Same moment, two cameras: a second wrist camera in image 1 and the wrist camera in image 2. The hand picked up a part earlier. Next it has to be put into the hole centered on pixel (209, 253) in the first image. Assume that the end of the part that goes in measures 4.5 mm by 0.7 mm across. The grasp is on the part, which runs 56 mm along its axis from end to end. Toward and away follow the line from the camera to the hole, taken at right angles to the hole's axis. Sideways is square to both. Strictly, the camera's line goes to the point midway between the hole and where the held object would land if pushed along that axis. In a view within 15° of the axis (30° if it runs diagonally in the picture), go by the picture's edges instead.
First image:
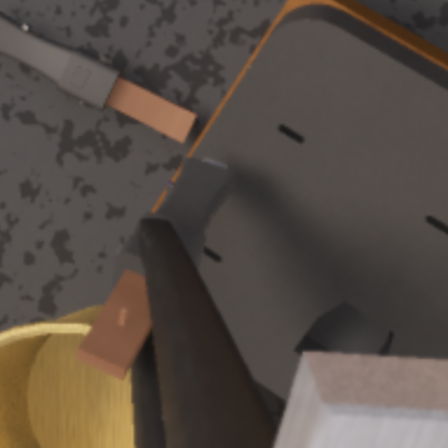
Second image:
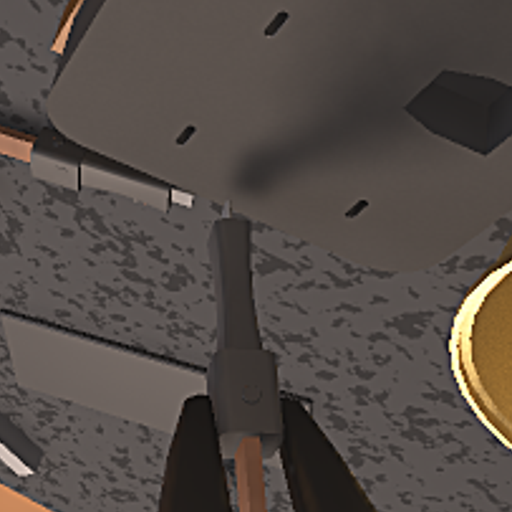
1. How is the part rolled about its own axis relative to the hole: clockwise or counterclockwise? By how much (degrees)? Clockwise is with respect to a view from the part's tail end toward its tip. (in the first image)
counterclockwise, 17°
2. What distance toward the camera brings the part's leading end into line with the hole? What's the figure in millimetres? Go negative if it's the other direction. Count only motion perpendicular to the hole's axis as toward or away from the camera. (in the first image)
-18
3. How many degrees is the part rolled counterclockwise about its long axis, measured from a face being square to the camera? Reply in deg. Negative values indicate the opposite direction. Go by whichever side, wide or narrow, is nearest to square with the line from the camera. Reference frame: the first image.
13
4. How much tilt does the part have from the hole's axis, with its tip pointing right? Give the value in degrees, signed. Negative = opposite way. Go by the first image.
1
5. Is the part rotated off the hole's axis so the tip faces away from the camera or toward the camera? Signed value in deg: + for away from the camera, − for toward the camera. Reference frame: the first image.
-15
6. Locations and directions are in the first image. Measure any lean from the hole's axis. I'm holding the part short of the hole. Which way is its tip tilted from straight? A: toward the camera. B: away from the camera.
A
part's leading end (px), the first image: (216, 162)
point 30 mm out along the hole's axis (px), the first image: (177, 324)
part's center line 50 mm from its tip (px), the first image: (116, 335)
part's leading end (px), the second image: (226, 206)
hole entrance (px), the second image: (356, 209)
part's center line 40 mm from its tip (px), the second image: (249, 468)
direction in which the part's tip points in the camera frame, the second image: [0.03, -0.83, 0.55]
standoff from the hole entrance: 3 mm
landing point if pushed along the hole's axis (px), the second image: (229, 190)
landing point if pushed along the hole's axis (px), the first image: (218, 157)
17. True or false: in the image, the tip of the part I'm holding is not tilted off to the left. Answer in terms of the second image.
False
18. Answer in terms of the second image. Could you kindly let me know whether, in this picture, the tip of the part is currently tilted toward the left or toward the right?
The tip is tilted toward the left.
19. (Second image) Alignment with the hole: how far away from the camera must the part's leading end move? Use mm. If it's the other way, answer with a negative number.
-1
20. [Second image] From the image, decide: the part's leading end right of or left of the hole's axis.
left
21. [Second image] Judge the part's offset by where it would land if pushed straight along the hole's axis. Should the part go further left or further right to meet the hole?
right
